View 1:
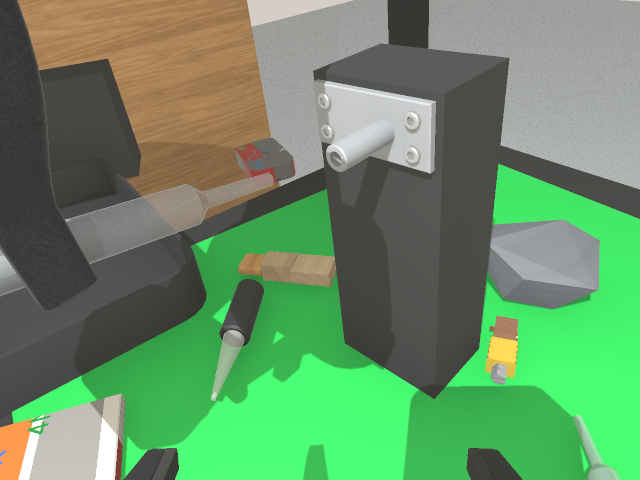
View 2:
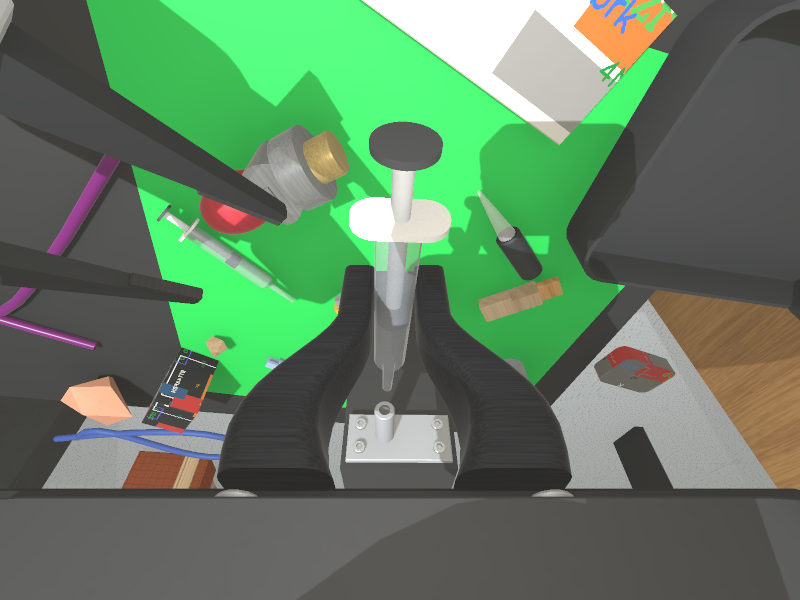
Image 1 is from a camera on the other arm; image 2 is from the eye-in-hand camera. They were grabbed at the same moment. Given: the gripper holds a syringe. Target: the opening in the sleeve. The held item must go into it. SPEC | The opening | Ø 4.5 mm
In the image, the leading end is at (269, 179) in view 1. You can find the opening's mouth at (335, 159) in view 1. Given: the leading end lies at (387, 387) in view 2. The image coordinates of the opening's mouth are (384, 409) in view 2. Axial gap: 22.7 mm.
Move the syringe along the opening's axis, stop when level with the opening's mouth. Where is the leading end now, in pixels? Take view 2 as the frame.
(387, 418)
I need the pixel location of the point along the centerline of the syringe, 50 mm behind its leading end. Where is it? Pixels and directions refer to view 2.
(393, 303)
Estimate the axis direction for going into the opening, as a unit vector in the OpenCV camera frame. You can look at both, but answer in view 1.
[0.70, -0.47, 0.54]
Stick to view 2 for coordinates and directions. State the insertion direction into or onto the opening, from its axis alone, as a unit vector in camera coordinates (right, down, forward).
[-0.01, 0.71, 0.70]
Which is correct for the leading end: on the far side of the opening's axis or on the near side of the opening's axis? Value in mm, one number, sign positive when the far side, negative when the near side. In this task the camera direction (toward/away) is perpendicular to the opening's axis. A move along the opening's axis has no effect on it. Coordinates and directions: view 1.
-1
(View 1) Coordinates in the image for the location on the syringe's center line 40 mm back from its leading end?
(113, 230)
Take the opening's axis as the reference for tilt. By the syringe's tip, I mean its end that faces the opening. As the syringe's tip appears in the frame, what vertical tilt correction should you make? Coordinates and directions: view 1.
Tip tilted up
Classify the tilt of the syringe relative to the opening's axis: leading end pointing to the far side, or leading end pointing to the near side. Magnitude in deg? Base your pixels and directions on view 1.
Far side, 2.9°
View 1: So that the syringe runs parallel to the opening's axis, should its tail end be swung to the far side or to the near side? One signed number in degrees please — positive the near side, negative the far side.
-2.9
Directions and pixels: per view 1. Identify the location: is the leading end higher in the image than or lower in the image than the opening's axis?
Higher
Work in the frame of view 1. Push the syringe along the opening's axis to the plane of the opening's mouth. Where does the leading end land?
(331, 145)
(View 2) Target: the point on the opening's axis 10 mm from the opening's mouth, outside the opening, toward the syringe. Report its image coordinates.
(384, 396)
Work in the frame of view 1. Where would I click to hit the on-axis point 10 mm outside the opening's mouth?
(310, 173)
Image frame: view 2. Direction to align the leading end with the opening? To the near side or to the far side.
Far side
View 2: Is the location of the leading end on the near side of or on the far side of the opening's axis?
Near side
